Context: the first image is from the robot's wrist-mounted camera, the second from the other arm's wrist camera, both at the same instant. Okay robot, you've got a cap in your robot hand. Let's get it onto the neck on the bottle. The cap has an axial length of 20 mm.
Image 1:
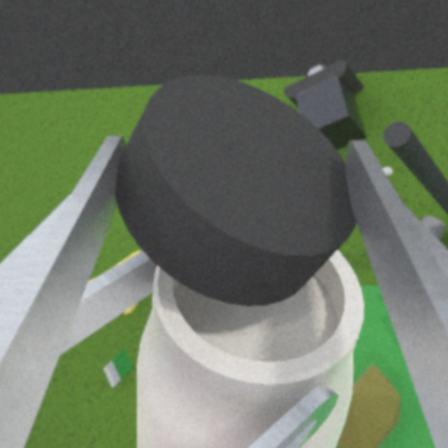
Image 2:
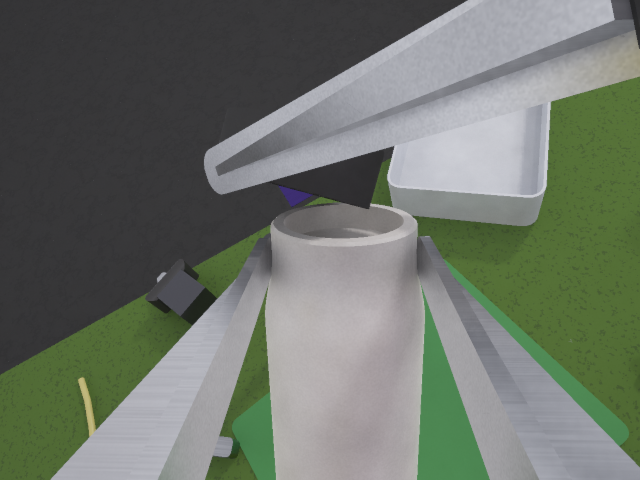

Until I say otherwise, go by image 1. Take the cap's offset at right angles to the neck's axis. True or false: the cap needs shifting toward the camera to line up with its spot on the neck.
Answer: True

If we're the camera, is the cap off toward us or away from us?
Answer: away from us

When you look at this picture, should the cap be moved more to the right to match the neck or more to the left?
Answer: right

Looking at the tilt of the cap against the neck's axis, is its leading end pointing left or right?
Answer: left
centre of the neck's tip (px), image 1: [258, 284]
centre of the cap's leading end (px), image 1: [218, 207]
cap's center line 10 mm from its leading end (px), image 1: [236, 182]
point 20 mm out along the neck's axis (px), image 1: [268, 227]
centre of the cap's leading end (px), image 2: [291, 188]
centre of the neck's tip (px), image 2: [343, 219]
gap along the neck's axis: 10.7 mm
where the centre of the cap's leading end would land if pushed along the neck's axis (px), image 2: [293, 218]
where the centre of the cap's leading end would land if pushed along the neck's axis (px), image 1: [215, 237]

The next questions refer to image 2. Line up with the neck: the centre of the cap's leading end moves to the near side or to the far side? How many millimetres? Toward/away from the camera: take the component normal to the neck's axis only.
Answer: 3.3 mm to the near side

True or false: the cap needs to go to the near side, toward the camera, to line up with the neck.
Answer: True
